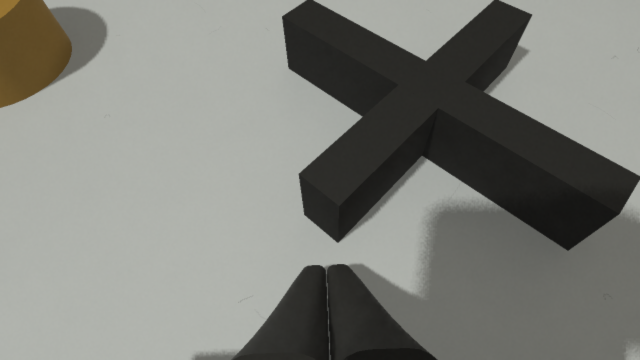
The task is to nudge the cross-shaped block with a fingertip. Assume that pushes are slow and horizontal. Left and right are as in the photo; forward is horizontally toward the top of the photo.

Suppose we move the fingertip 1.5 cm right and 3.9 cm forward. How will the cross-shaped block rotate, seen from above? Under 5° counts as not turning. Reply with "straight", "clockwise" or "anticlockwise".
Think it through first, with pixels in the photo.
The push goes from (327, 286) to (366, 181).
In the photo, it goes mostly up.
The center of mass is at (423, 110). Projected to the push's height, it's at (420, 121).
The push's line passes left of the center of mass.
Pushing up, left of the center of mass, turns it clockwise.
Answer: clockwise

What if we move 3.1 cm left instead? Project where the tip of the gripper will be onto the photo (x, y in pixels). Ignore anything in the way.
(227, 287)

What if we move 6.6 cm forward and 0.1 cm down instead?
(325, 125)
